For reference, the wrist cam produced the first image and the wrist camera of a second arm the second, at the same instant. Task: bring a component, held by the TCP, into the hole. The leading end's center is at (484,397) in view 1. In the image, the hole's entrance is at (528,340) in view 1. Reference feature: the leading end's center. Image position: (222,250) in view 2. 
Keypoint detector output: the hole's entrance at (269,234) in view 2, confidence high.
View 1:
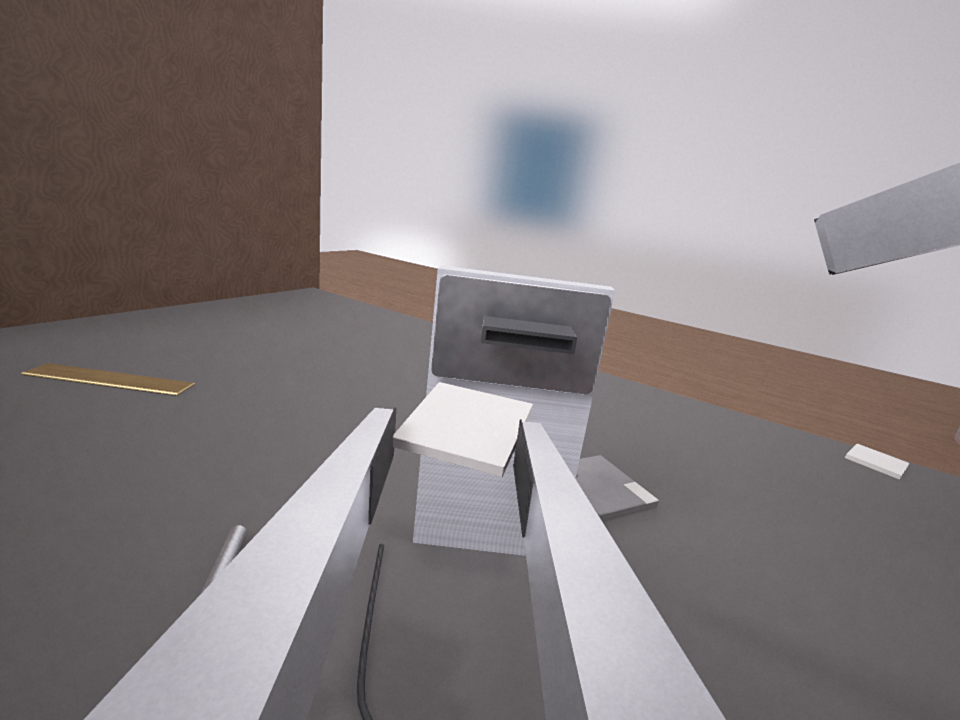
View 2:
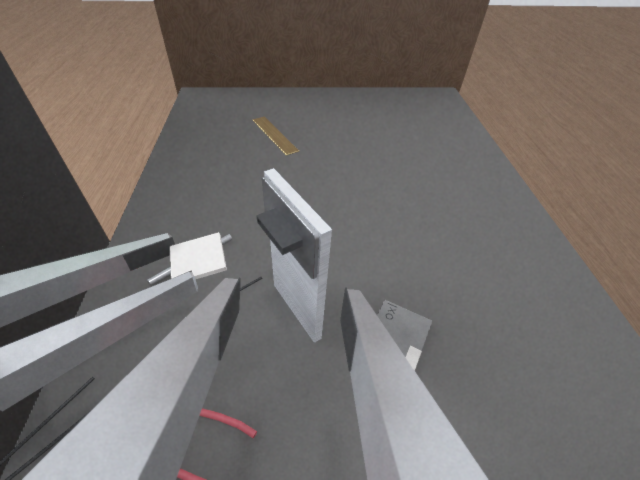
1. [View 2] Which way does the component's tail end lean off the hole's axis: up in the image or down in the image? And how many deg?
7° up
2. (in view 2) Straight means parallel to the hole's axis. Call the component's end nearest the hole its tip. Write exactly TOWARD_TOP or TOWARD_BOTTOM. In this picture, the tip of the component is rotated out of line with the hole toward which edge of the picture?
TOWARD_BOTTOM
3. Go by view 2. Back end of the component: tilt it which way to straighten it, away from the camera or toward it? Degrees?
Toward the camera, 16°
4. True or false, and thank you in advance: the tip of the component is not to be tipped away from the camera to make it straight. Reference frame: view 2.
False
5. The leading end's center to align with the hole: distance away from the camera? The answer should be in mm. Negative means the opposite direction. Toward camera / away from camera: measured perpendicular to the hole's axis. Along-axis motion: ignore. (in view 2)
-21
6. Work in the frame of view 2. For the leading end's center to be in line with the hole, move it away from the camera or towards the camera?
Towards
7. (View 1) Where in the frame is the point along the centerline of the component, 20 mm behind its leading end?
(465,425)
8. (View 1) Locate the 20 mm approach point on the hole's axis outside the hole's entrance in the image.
(532,356)
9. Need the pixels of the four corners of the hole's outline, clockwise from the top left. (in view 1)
(486,329), (573,340), (571,350), (485,339)
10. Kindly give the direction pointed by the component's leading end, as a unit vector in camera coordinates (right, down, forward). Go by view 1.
[0.31, -0.40, 0.86]
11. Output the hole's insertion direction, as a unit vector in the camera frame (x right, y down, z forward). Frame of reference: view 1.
[0.03, -0.33, 0.94]
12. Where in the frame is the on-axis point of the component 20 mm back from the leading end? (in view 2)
(195,258)
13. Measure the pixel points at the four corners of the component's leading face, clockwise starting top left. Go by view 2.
(219,232), (220,235), (226,270), (225,266)
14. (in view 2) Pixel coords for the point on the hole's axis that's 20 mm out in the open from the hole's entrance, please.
(243,245)
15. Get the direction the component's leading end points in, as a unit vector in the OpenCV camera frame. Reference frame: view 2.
[0.95, -0.28, 0.11]
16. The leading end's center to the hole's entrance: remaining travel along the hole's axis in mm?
31 mm
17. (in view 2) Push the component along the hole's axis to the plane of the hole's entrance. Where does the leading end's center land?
(260,234)
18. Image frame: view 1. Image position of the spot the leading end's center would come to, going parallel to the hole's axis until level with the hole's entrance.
(485,367)
